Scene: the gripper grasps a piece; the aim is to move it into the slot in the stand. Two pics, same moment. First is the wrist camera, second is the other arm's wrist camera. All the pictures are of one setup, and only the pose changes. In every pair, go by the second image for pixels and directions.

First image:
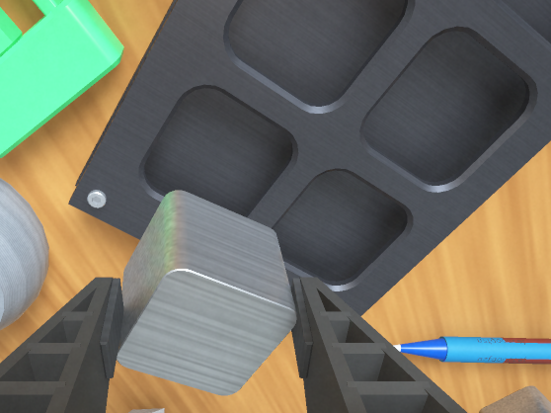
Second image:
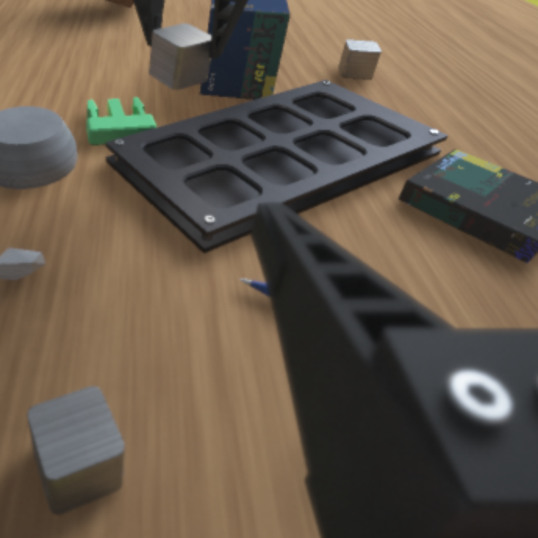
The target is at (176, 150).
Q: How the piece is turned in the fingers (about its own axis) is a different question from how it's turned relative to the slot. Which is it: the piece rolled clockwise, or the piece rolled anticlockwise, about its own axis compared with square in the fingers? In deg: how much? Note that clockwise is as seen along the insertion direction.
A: clockwise, 28°

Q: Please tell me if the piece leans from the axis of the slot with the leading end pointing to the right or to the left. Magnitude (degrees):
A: left, 2°
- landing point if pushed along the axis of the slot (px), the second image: (171, 146)
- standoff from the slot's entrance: 39.8 mm

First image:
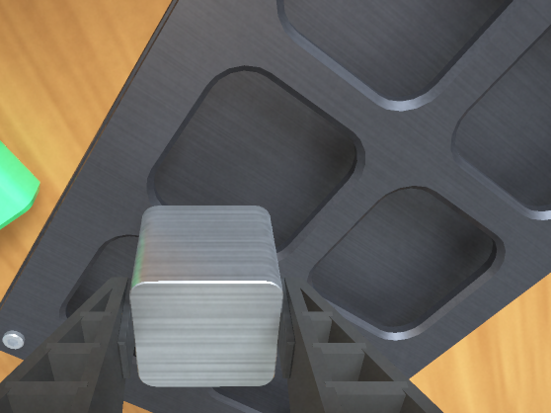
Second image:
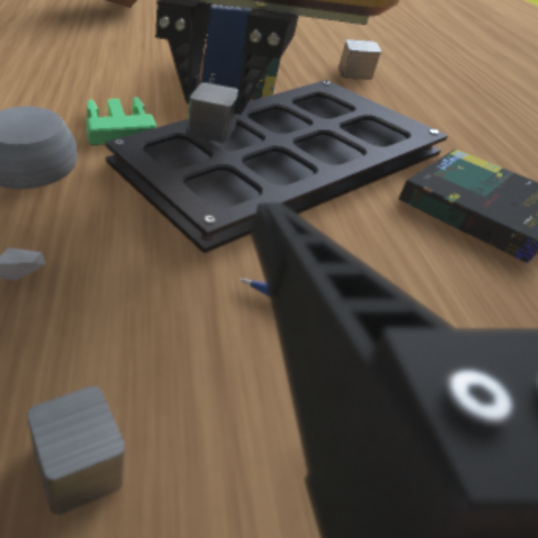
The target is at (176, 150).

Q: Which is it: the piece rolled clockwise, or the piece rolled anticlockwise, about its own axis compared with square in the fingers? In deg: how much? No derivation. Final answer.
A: 0°

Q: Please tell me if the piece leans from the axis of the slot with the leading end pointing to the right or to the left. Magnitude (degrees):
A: 0°
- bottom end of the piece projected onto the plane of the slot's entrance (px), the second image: (209, 140)
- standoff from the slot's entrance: 6.3 mm

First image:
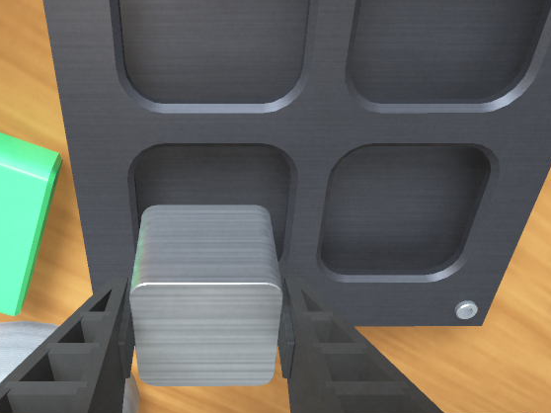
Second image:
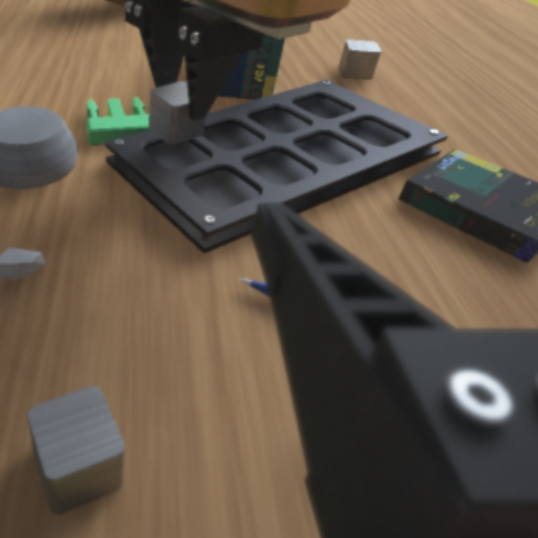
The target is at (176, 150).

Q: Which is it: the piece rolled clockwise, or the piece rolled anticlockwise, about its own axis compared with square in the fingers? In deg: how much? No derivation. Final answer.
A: 0°

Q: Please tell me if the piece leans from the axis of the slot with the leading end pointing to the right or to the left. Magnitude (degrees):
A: 0°
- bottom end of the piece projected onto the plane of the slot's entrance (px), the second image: (173, 149)
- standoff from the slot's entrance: 11.2 mm

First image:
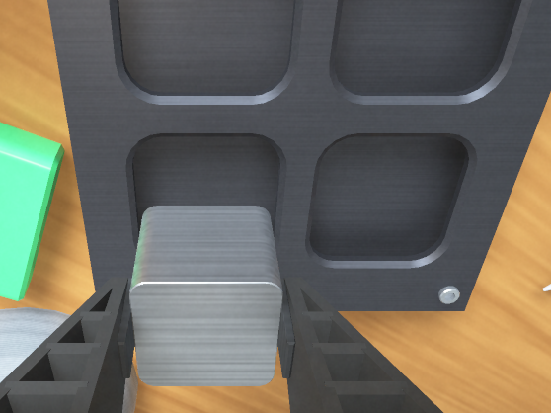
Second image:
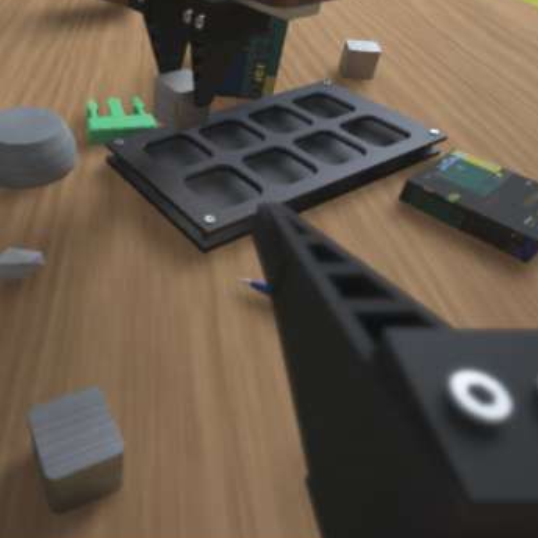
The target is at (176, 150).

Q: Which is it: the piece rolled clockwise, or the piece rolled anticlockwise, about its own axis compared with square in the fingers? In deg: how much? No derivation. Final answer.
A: 0°

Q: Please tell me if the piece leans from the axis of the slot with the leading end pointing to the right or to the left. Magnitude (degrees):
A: 0°
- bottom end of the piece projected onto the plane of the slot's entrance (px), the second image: (176, 150)
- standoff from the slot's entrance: 18.3 mm

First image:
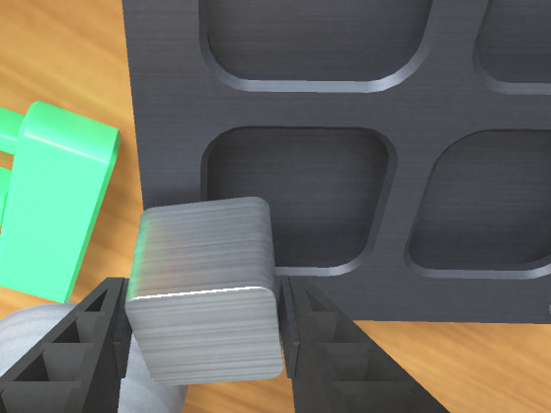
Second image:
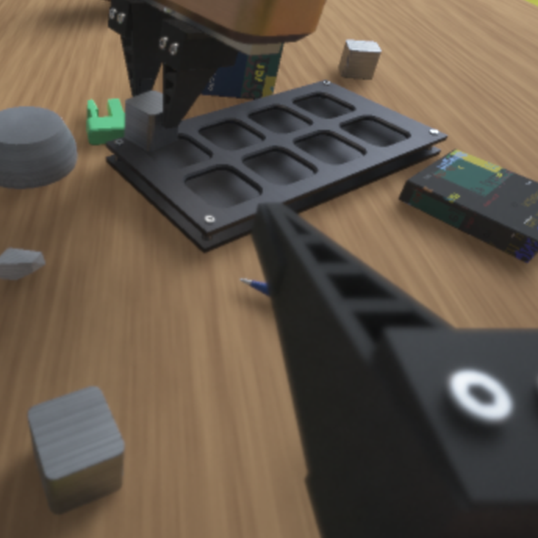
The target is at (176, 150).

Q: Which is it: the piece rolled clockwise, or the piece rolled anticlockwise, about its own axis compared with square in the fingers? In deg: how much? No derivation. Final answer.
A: anticlockwise, 9°

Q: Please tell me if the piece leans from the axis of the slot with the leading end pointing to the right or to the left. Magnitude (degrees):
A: 0°
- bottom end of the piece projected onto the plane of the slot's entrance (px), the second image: (150, 142)
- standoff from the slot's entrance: 2.6 mm
